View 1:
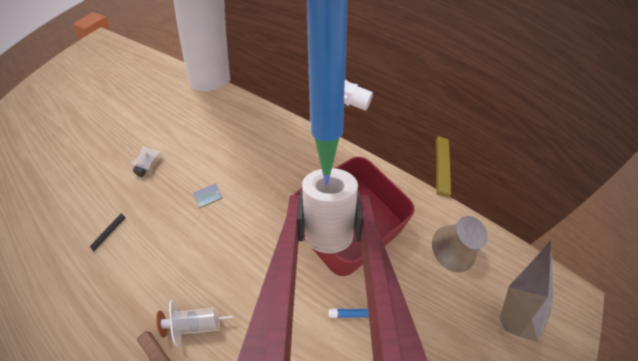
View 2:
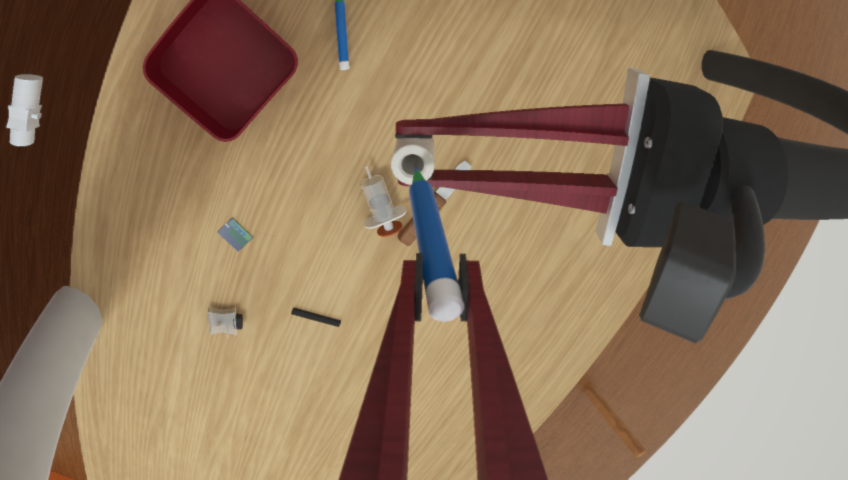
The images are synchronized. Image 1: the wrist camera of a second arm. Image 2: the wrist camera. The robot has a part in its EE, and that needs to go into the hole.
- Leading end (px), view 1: x=326, y=184
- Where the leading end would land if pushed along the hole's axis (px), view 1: x=326, y=185
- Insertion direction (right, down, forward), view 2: [0.01, -0.57, 0.82]
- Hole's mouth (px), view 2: x=412, y=165
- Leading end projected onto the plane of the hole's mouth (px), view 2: x=415, y=168
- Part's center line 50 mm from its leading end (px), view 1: x=327, y=33
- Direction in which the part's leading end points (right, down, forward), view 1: [0.00, 0.73, 0.69]
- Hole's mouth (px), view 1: x=329, y=182
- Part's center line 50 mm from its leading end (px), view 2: x=429, y=232
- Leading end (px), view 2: x=415, y=168
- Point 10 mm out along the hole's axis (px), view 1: x=330, y=157

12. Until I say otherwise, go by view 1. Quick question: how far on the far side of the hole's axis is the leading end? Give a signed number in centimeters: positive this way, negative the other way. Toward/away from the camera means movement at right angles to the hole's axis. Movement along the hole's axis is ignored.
-0.1

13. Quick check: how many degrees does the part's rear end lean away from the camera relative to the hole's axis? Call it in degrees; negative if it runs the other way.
-7

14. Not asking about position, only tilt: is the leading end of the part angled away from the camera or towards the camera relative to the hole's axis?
Away
